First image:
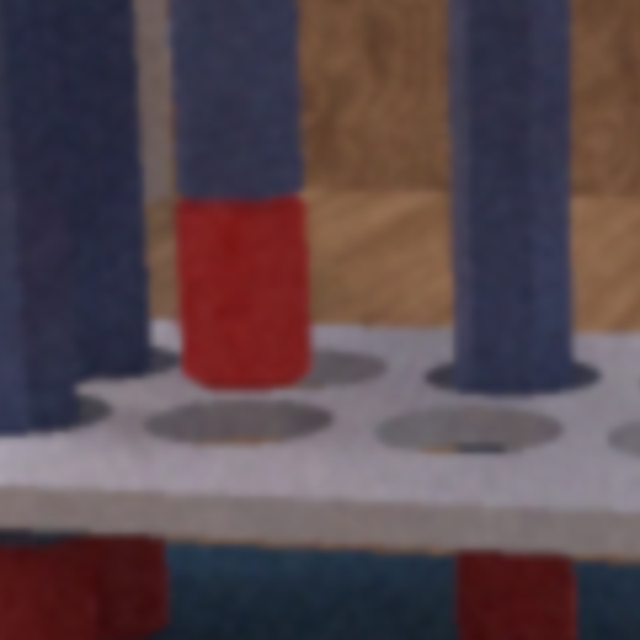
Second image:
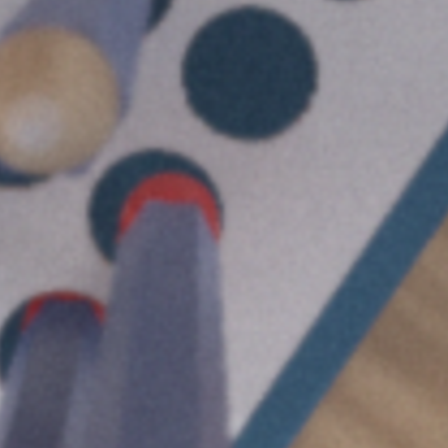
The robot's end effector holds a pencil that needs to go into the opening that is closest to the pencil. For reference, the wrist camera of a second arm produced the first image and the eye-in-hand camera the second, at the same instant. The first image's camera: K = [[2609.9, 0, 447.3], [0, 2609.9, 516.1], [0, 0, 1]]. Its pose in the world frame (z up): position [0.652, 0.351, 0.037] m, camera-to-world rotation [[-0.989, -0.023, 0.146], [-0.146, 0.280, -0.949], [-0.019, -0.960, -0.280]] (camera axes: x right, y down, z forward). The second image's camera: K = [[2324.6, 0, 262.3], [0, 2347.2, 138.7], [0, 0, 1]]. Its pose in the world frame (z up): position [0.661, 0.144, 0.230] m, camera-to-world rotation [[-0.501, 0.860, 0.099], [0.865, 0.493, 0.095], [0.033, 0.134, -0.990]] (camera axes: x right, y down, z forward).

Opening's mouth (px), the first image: (239, 421)
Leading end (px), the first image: (247, 380)
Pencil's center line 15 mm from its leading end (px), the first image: (239, 184)
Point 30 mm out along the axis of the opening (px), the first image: (222, 26)
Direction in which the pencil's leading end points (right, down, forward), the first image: [0.02, 0.96, 0.28]
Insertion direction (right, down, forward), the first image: [0.02, 0.96, 0.28]
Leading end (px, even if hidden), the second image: (170, 220)
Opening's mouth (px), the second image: (155, 217)
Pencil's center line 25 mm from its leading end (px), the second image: (168, 265)
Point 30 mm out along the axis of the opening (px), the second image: (150, 272)
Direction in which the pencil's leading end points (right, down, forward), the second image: [-0.03, -0.13, 0.99]
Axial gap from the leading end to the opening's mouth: 3.5 mm
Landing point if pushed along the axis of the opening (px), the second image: (170, 214)
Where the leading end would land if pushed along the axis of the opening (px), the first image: (249, 425)
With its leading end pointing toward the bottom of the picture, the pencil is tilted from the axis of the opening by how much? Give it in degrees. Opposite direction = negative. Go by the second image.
0
